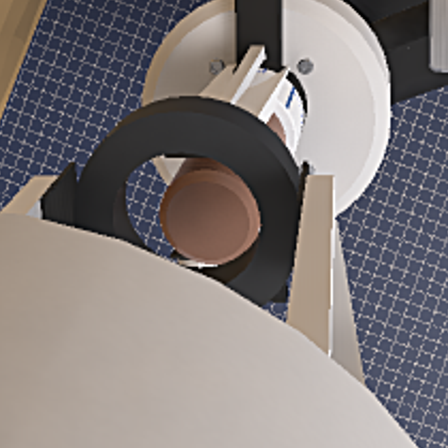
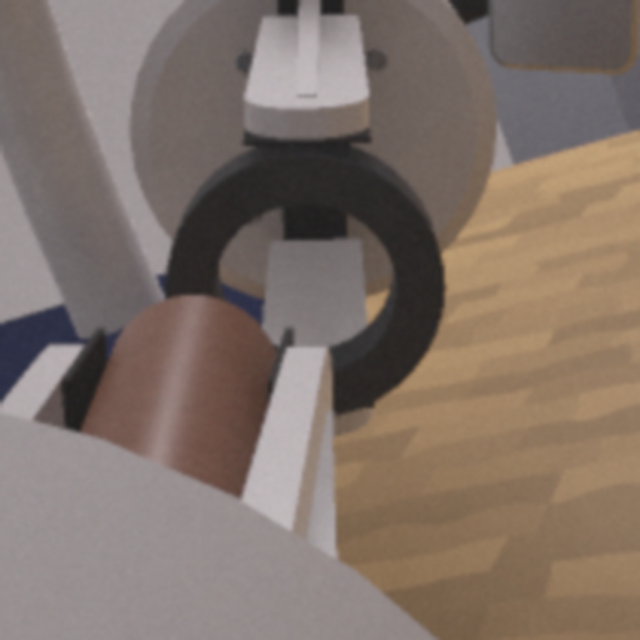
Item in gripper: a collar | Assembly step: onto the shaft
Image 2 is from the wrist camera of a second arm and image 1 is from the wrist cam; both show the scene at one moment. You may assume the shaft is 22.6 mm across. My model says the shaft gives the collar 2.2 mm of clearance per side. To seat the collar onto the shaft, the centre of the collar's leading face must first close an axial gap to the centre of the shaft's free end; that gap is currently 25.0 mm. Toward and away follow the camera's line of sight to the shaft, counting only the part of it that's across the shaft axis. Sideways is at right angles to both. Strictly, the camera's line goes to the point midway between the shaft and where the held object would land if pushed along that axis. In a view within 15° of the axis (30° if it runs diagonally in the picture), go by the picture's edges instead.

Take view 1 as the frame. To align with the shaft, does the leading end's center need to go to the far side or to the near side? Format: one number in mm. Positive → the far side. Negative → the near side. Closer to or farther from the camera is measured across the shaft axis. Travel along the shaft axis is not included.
14.0
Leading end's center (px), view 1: (195, 202)
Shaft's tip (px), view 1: (207, 221)
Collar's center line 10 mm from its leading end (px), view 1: (186, 223)
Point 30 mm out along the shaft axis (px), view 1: (180, 282)
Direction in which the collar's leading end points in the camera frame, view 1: [0.01, -0.33, 0.94]
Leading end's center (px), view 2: (305, 291)
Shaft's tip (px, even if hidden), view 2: (196, 372)
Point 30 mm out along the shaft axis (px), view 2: (212, 302)
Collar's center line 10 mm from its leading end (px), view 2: (305, 270)
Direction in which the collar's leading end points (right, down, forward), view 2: [0.08, 0.36, -0.93]
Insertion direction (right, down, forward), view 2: [0.08, 0.33, -0.94]
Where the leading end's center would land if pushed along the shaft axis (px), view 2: (303, 349)
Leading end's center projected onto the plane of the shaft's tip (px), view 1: (217, 159)
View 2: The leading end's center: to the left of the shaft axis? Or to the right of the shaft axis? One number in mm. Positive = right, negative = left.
13.6
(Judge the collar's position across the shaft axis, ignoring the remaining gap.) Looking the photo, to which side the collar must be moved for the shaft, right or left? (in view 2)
Left
